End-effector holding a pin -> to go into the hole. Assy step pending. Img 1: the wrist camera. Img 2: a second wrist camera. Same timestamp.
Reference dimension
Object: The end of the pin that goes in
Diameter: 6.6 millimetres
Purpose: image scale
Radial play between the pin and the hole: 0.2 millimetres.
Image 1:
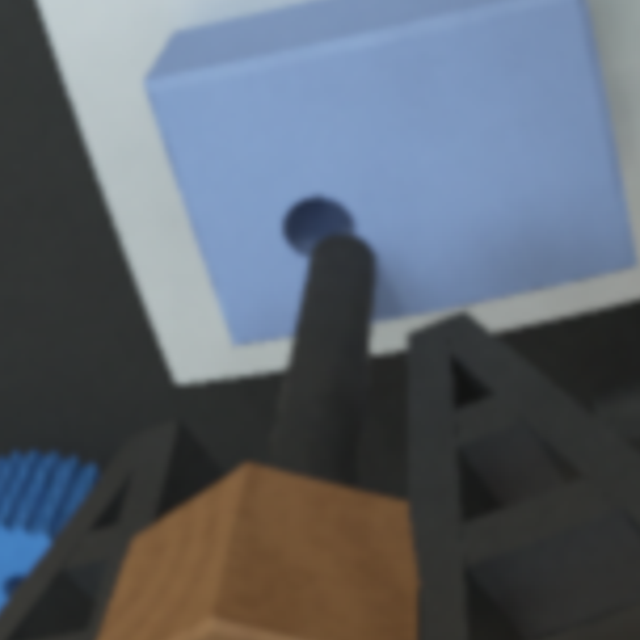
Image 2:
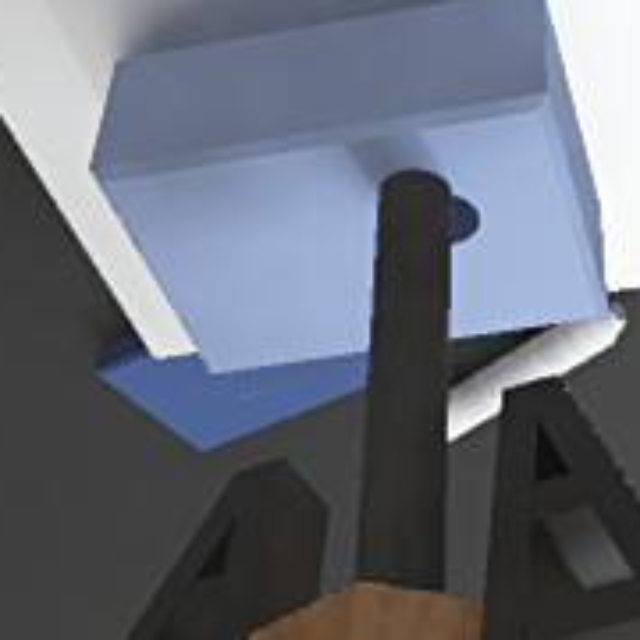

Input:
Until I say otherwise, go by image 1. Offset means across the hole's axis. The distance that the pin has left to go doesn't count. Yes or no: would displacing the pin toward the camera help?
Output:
Yes
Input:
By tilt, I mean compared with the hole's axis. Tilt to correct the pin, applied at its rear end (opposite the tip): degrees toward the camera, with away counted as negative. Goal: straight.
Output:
-2°
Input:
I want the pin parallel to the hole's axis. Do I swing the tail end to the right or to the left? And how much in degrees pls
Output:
0°
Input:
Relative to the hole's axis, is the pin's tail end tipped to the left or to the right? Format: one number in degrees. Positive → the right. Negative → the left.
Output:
0
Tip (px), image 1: (343, 263)
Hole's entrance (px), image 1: (318, 228)
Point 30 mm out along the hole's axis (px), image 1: (283, 425)
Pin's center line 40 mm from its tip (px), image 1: (300, 547)
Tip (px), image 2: (415, 194)
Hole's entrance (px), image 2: (441, 220)
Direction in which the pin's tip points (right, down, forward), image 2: [-0.02, -0.75, 0.67]
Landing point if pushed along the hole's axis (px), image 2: (415, 192)
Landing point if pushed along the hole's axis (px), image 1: (343, 261)
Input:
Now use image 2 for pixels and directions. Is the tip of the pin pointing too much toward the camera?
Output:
Yes
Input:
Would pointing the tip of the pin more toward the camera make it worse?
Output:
Yes
